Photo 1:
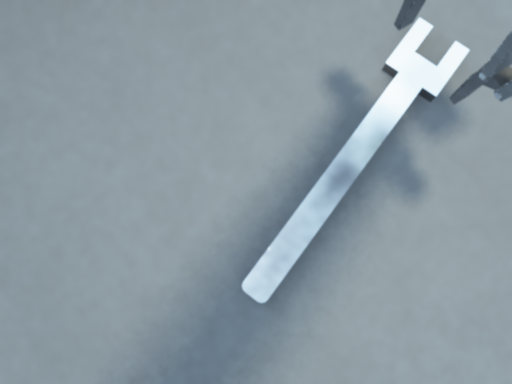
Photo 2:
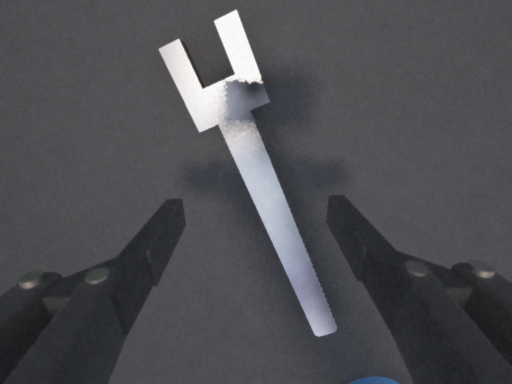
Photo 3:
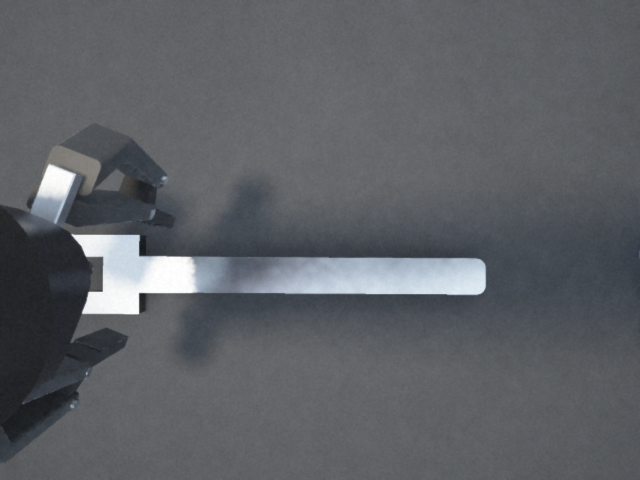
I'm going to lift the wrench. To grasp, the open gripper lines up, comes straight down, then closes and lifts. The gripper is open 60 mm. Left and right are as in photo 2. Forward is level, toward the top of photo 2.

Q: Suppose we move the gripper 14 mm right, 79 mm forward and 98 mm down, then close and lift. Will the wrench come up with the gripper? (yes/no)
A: no

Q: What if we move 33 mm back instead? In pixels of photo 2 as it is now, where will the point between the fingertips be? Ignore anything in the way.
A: (255, 273)

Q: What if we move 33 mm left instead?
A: (177, 210)

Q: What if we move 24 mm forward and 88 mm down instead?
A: (254, 122)

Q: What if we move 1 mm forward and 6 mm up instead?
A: (256, 214)

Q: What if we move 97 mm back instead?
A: (255, 361)

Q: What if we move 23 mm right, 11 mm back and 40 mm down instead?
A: (294, 195)

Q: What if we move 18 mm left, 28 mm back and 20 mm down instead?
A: (221, 240)

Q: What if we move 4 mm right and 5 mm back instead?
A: (265, 220)
